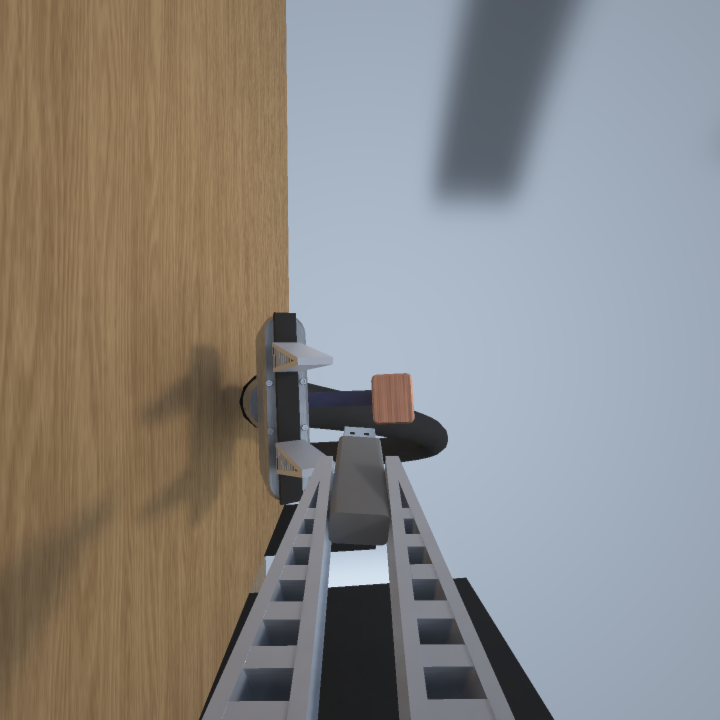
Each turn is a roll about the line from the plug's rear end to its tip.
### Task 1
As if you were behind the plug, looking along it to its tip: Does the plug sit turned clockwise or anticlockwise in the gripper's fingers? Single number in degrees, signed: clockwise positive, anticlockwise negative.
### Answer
4

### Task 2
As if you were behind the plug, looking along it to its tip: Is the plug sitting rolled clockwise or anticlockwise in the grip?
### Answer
Clockwise

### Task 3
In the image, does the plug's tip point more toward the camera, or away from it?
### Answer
Away
